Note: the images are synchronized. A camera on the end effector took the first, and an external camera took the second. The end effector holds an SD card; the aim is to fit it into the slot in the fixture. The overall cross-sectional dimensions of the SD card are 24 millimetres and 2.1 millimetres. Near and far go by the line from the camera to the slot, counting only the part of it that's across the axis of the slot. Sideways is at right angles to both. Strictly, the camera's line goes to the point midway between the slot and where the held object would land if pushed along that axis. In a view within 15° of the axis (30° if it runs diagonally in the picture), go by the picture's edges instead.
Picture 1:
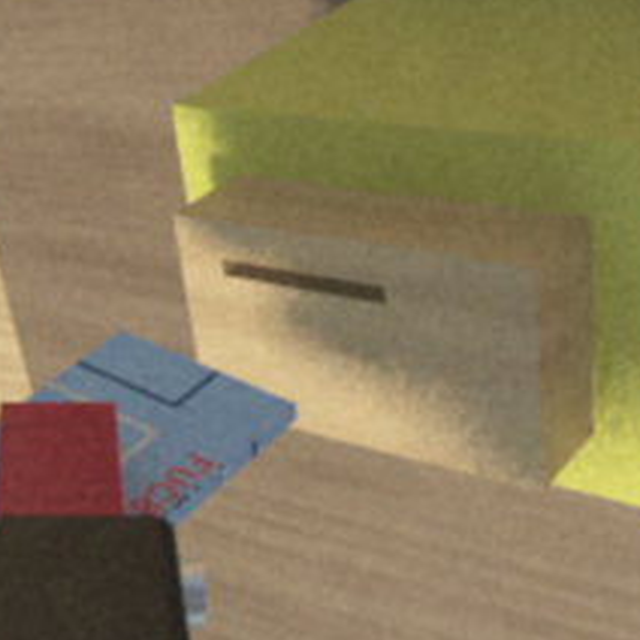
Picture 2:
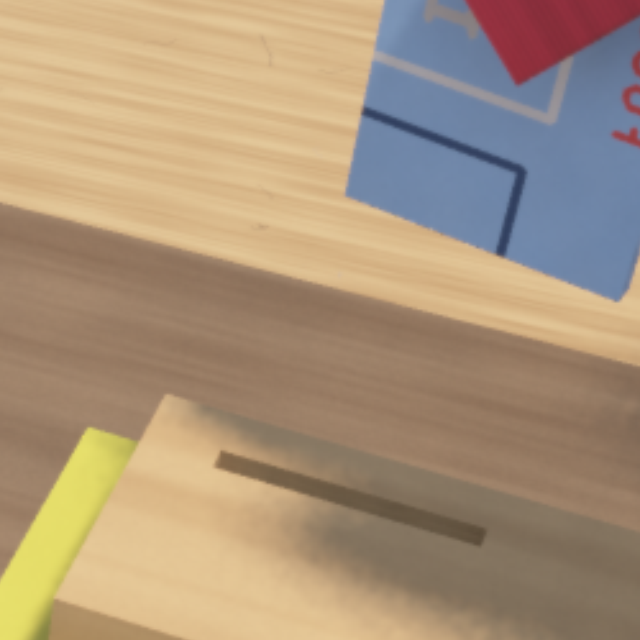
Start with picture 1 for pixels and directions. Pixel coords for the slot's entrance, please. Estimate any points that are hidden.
(300, 280)
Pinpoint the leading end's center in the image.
(206, 371)
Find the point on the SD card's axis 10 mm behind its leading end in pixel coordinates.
(151, 416)
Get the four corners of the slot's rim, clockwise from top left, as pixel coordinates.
(220, 258), (384, 286), (386, 305), (223, 275)
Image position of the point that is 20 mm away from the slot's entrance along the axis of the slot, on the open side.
(206, 354)
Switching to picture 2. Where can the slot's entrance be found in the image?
(348, 497)
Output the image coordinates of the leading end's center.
(483, 243)
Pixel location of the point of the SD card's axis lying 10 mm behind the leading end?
(511, 135)
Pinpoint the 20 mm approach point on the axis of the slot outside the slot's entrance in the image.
(391, 312)
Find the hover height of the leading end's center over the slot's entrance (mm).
26.8 mm
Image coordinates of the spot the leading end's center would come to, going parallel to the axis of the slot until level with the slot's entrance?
(418, 498)
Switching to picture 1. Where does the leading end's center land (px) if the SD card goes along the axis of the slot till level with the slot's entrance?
(336, 268)
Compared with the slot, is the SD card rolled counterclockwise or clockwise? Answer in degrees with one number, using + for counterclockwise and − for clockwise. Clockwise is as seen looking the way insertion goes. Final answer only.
-10
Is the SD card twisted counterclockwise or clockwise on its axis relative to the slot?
clockwise
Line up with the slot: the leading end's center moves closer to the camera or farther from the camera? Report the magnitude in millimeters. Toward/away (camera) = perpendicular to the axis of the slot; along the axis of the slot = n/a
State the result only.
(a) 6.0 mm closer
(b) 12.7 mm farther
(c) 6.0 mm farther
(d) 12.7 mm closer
c
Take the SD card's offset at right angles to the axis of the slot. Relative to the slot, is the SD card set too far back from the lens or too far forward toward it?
Too far forward toward the lens, 6.0 mm.
